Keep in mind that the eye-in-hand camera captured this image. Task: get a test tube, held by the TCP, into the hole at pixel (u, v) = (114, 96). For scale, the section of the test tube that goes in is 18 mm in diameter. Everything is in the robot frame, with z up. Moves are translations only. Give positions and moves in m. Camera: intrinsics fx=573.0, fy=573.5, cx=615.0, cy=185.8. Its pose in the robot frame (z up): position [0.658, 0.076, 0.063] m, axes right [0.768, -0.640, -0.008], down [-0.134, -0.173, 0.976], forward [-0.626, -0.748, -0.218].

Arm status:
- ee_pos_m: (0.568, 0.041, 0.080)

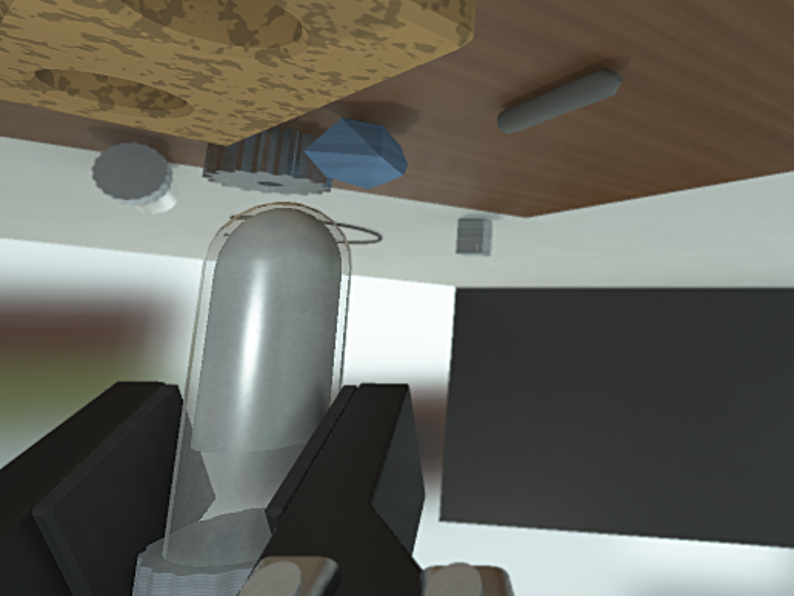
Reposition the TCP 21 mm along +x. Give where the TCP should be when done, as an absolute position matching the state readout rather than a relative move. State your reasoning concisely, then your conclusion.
Now at (0.568, 0.041, 0.080)
Move by (0.021, 0.000, 0.000)
x: 0.568 + 0.021 = 0.589
y: 0.041 + 0.000 = 0.041
z: 0.080 + 0.000 = 0.080
So: (0.589, 0.041, 0.080)
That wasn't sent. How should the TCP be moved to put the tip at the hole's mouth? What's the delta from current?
(-0.031, 0.017, -0.019)
